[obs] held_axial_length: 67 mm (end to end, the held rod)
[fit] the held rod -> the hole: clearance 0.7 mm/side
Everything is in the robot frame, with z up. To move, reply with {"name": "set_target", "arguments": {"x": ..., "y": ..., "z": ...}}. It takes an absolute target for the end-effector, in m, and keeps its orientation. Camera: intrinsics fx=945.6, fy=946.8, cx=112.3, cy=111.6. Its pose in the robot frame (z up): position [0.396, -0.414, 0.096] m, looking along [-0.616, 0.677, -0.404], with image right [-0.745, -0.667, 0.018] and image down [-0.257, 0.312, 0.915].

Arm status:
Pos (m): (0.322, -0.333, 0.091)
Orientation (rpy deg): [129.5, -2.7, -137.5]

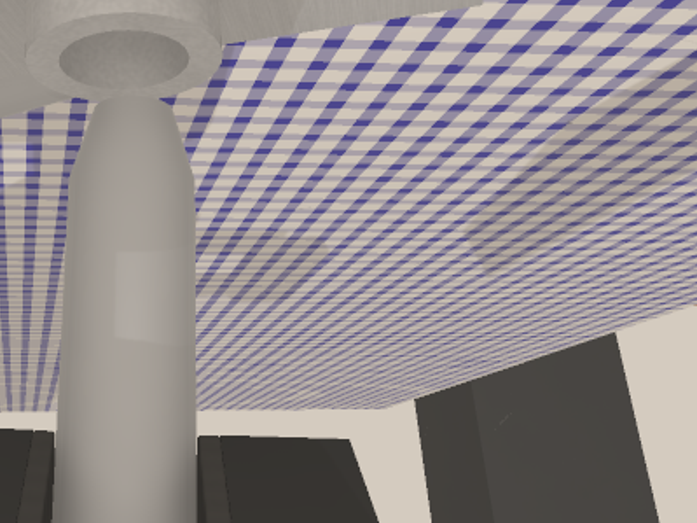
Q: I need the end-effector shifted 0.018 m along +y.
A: {"name": "set_target", "arguments": {"x": 0.322, "y": -0.315, "z": 0.091}}
